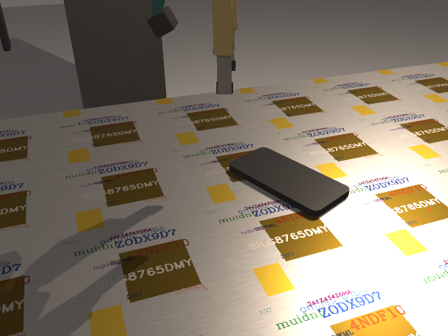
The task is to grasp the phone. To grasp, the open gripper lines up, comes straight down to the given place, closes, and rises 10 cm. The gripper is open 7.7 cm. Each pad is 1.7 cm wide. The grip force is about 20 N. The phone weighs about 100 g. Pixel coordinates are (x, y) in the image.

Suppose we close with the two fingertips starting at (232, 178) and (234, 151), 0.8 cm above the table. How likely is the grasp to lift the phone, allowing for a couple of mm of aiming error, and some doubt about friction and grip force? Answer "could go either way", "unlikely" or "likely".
unlikely
